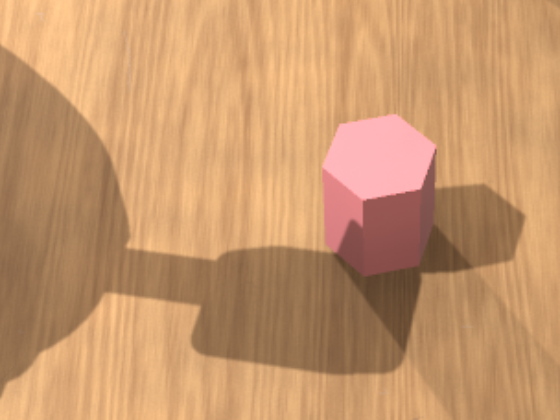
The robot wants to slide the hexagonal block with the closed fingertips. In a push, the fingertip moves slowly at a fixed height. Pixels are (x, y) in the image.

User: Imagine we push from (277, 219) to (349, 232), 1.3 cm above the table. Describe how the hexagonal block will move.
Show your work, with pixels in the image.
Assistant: In the image, it goes mostly right.
The center of mass is at (379, 195). Projected to the push's height, it's at (379, 212).
The push's line passes below the center of mass.
Pushing right, below the center of mass, turns it counterclockwise.
Answer: It slides, and turns counterclockwise by about 15° (seen from above).
